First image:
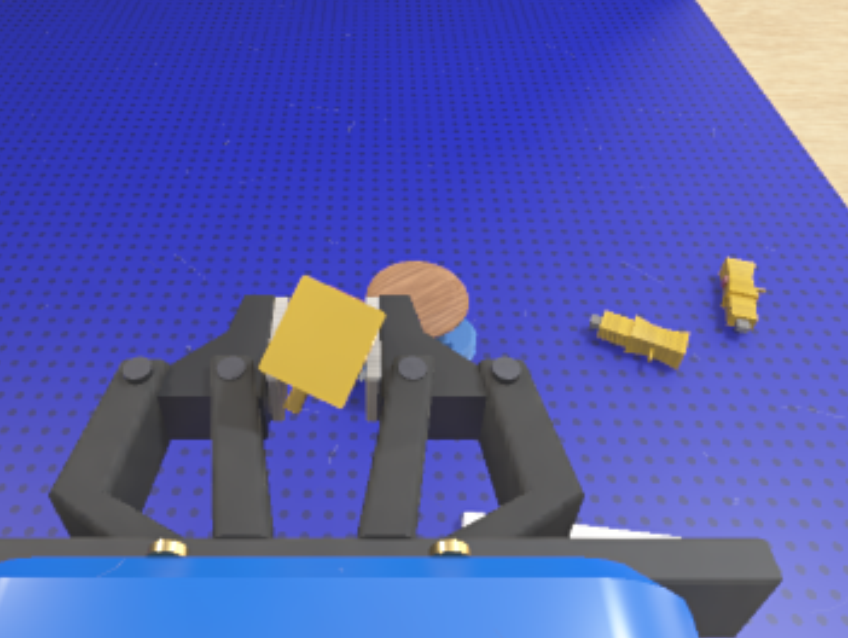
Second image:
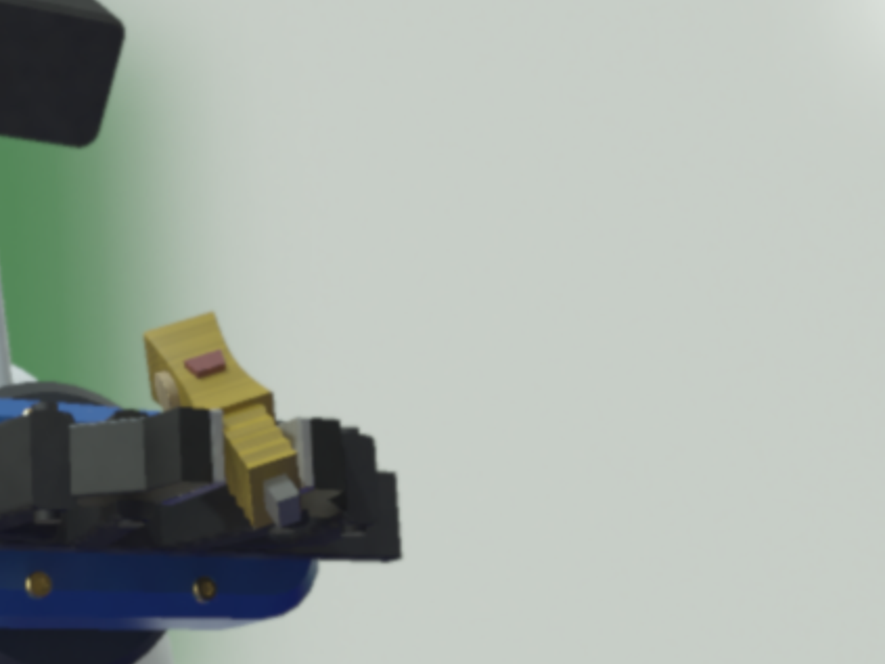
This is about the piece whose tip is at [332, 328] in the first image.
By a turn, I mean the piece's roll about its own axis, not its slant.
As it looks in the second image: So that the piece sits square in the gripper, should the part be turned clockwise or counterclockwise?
Clockwise

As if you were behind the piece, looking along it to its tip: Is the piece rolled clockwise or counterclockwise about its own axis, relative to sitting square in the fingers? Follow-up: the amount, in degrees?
Clockwise, 25.2°

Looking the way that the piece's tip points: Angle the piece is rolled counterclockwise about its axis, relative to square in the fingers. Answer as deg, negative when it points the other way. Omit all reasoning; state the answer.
-25.2

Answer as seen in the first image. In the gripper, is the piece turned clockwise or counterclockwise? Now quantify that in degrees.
Clockwise, 25.2°
